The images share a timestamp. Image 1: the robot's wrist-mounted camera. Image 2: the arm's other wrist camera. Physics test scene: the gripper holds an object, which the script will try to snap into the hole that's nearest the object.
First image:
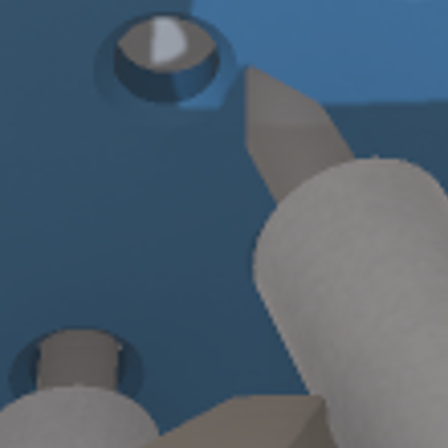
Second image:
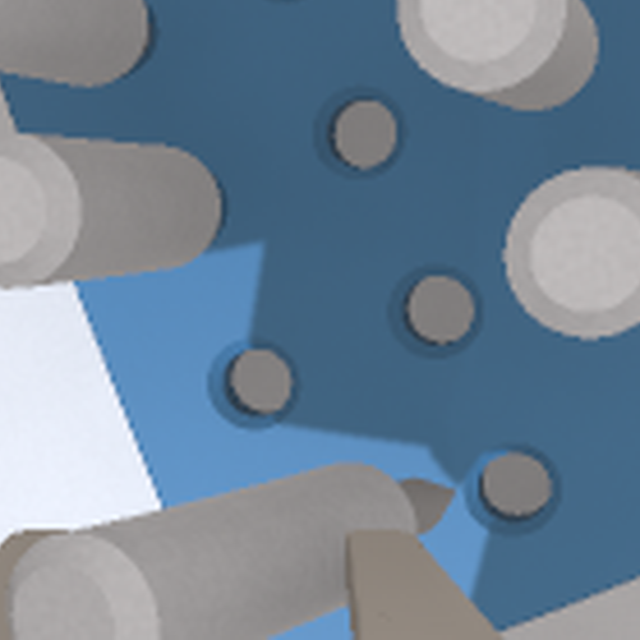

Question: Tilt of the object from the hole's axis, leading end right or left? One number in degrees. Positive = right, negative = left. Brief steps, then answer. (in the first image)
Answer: Leading end at [251, 71]
30 mm back along its center line: [404, 328]
If it were straight, that would be at [260, 363]
The difference has a component of 144.6 px right
At about 18.39 px/mm, that's 144.6 / 18.39 = 7.9 mm
Its back end leans asin(7.9 / 30) = 15° that way, so its leading end points left
Final answer: -15
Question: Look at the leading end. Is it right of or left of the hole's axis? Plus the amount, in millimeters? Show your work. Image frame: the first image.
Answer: Leading end at [251, 71], hole at [166, 70]
Gap along the axis ≈ 1.6 mm
Pushed straight in, it lands at [251, 59]
Its miss has a component of 85.0 px right
Scale that way ≈ 15.1 px/mm
Offset = 85.0 / 15.1 = 5.6 mm
Final answer: Right, 5.6 mm
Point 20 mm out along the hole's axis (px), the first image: [158, 250]
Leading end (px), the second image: [451, 492]
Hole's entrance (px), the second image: [512, 490]
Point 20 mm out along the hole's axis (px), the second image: [488, 528]
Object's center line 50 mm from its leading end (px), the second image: [175, 588]
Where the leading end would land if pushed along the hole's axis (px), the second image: [453, 489]
